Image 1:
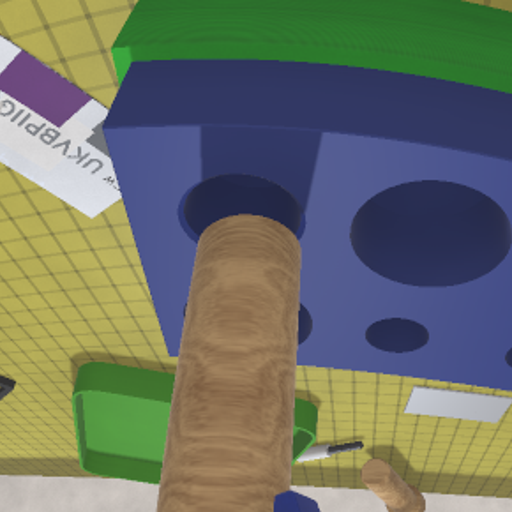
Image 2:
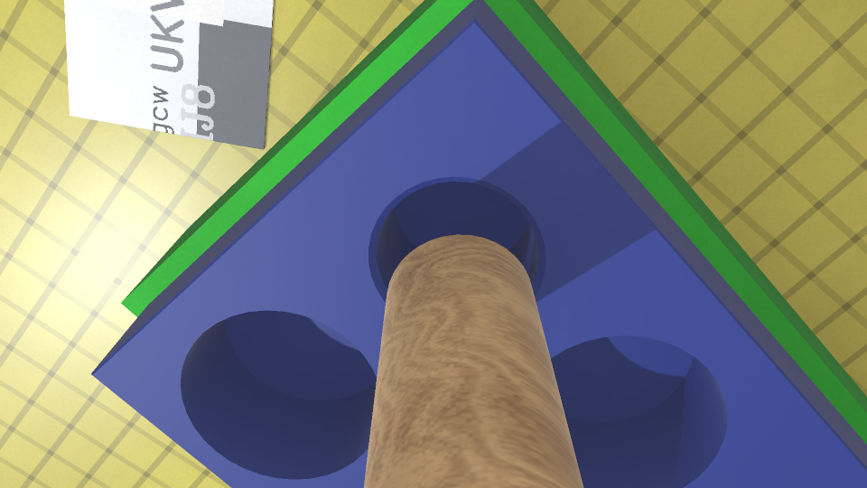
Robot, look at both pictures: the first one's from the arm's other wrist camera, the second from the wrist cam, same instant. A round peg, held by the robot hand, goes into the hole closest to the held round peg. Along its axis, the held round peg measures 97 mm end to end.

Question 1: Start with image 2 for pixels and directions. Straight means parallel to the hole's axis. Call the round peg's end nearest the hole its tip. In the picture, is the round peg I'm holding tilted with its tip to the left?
Yes

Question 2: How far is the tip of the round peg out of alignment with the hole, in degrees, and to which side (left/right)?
4 degrees, left

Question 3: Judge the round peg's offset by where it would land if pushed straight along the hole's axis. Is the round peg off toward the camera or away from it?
away

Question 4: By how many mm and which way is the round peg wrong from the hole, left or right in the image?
1.3 mm right

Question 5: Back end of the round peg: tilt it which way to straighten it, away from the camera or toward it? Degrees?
Away from the camera, 2°

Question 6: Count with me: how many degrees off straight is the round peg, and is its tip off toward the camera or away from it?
2 degrees, away from the camera.

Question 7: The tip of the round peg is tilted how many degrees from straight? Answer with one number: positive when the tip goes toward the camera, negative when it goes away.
-2°
